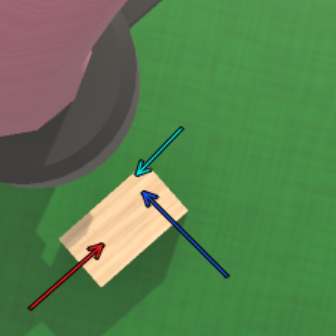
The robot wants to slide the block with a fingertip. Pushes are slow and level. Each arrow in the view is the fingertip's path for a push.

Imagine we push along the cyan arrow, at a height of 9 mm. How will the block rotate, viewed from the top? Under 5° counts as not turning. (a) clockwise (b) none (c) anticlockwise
c
